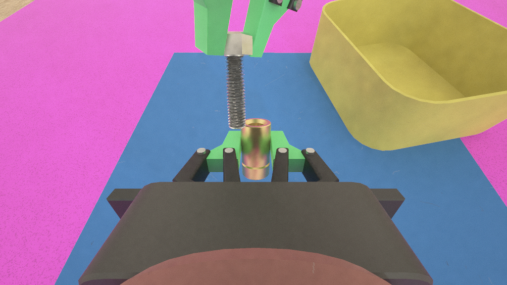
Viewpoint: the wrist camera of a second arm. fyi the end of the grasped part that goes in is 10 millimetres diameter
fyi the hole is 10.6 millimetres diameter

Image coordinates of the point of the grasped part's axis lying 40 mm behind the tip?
[233, 47]
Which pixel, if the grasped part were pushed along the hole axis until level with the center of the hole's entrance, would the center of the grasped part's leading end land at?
[237, 127]
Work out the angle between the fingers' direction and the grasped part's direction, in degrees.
23°
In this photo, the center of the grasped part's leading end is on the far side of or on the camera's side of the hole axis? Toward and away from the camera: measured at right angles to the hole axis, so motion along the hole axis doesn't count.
Camera's side
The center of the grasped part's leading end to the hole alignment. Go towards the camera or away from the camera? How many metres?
Away, 0.0089 m
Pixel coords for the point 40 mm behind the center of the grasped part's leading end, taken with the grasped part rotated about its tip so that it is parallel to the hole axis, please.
[233, 47]
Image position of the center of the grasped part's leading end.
[237, 126]
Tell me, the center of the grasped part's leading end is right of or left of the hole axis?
Left
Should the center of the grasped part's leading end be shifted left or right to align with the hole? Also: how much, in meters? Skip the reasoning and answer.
Right, 0.0110 m
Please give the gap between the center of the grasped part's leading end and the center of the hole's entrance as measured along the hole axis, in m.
0.0003 m
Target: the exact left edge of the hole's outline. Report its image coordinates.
[247, 122]
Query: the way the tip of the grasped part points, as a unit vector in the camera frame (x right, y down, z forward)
[0.00, 0.92, 0.40]
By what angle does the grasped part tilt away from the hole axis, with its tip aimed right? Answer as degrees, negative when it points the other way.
0
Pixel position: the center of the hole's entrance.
[255, 122]
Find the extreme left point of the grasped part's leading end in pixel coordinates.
[228, 126]
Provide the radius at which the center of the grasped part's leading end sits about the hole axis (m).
0.0142 m
